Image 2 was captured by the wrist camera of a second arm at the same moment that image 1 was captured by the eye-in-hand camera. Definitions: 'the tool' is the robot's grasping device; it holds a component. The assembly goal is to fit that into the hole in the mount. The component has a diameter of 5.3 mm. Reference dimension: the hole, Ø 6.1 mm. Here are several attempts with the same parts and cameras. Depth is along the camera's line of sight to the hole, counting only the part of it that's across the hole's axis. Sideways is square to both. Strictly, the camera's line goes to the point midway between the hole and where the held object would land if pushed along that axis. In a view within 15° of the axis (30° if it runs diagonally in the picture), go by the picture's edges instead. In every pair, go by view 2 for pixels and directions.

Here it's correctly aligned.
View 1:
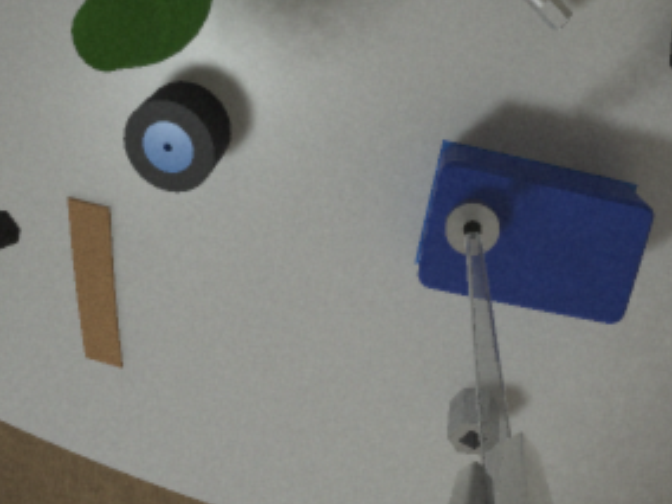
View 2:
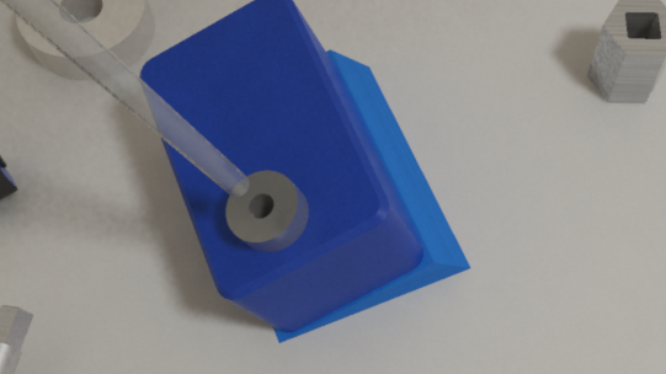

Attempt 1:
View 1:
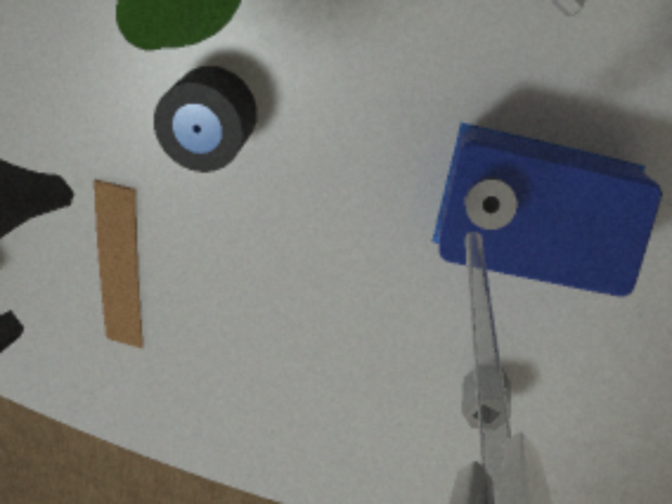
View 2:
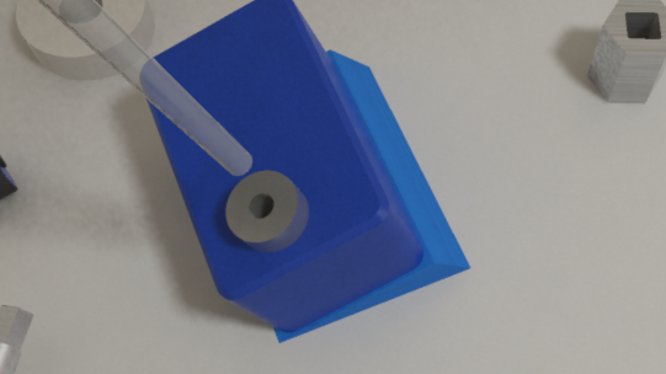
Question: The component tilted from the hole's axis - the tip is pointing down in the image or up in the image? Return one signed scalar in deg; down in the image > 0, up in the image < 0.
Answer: 0

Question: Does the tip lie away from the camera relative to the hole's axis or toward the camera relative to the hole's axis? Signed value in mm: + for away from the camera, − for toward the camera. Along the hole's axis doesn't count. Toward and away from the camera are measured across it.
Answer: -7

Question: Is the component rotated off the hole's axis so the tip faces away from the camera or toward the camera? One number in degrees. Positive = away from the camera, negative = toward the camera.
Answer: 0

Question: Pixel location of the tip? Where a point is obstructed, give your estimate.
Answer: (239, 163)
